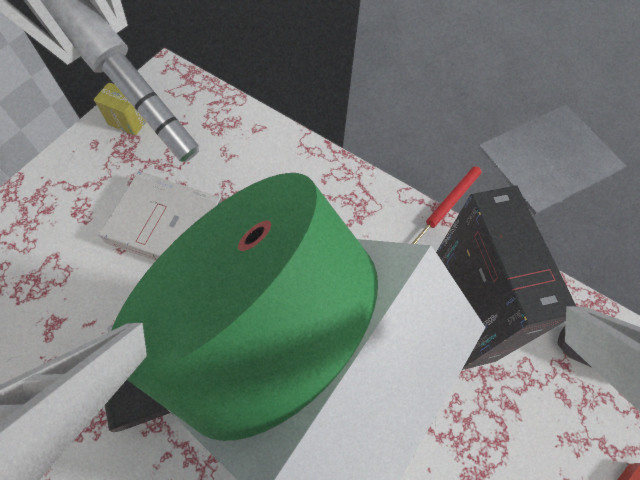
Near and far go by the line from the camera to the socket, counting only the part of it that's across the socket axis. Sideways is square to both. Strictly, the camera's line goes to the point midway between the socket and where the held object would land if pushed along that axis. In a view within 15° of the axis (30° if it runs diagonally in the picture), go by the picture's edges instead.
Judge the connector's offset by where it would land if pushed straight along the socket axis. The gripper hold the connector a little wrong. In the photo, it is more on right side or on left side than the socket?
Right side
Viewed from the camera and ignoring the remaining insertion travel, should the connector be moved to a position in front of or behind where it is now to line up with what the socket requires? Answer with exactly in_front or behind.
in_front
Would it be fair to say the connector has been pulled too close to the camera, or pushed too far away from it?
pushed
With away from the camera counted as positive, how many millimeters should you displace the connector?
-2.0 mm
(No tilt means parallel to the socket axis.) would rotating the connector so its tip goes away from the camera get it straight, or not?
yes
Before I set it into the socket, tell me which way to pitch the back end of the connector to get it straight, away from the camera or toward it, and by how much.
Toward the camera by 19°
